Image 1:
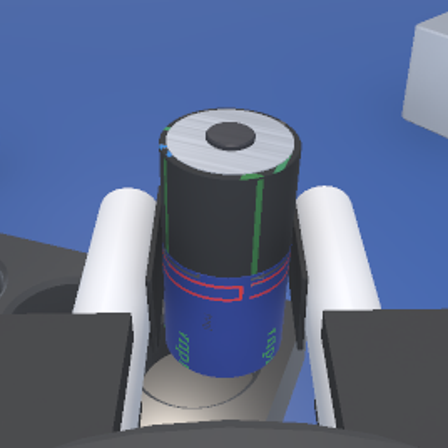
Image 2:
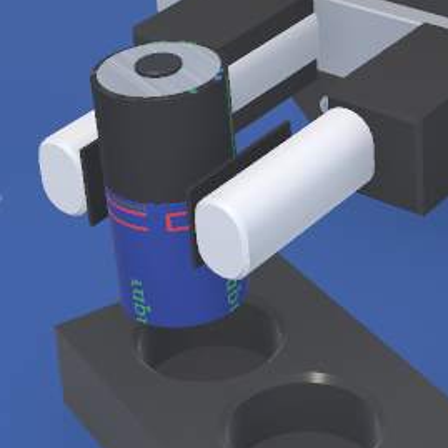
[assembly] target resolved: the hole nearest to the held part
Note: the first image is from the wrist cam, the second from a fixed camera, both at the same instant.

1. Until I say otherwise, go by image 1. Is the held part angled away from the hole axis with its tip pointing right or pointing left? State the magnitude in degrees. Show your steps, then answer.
Tip at (223, 334)
50 mm back along its center line: (230, 139)
If it were straight, that would be at (220, 139)
The difference has a component of 10.1 px right
At about 5.5 px/mm, that's 10.1 / 5.5 = 1.8 mm
Its upper end leans asin(1.8 / 50) = 2° that way, so its tip points left
Answer: 2° left
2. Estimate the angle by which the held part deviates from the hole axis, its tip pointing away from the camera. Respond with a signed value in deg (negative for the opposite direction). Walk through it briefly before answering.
Tip at (223, 334)
50 mm back along its center line: (230, 139)
If it were straight, that would be at (220, 139)
The difference has a component of 0.0 px towards the camera
At about 2.75 px/mm, that's 0.0 / 2.75 = 0.0 mm
Its upper end leans asin(0.0 / 50) = 0° that way
Answer: 0
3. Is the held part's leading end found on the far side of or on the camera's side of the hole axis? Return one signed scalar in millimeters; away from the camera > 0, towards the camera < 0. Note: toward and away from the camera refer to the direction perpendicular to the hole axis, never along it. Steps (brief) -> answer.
Image 1: tip at (223, 334), hole at (195, 353)
Image 2: tip at (185, 292), hole at (209, 333)
Let g be the gap along the axis, d the offset away from image 1's camera, and s the offset to the right in image 1
s ≈ 6.4 mm
In image 1 it looks 3.9 mm out along the axis: 0.68 g + 0.73 d - 0.02 s = 3.9
In image 2 it looks 8.6 mm out along the axis: 0.82 g - 0.44 d + 0.38 s = 8.6
Solving: g = 7.0 mm, d = -1.0 mm
Answer: -1.0
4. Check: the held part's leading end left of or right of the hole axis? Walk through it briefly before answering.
Tip at (223, 334), hole at (195, 353)
Gap along the axis ≈ 7.1 mm
Pushed straight in, it lands at (223, 355)
Its miss has a component of 27.7 px right
Scale that way ≈ 4.34 px/mm
Offset = 27.7 / 4.34 = 6.4 mm
Answer: right
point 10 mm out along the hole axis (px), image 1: (194, 322)
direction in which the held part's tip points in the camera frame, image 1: [-0.03, 0.81, 0.58]
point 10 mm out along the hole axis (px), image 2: (205, 292)
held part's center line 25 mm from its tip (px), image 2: (172, 183)
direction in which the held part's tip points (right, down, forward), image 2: [0.06, 0.90, 0.43]
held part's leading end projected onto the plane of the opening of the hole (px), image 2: (187, 321)
